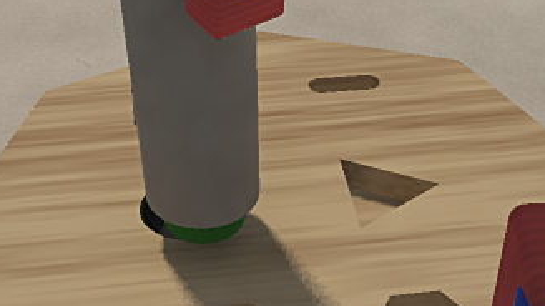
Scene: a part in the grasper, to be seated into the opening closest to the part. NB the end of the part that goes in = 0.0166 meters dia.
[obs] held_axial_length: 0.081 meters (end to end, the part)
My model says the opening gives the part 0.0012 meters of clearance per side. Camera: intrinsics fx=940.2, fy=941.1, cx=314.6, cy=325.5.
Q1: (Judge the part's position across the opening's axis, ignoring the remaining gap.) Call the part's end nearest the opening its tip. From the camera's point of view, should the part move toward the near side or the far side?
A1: Toward the far side.
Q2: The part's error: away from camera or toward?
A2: Toward the camera.
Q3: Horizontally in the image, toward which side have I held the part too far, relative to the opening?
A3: The right.
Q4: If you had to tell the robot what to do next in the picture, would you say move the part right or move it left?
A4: I'd say move it left.
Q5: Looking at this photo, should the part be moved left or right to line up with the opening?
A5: It should be moved left.
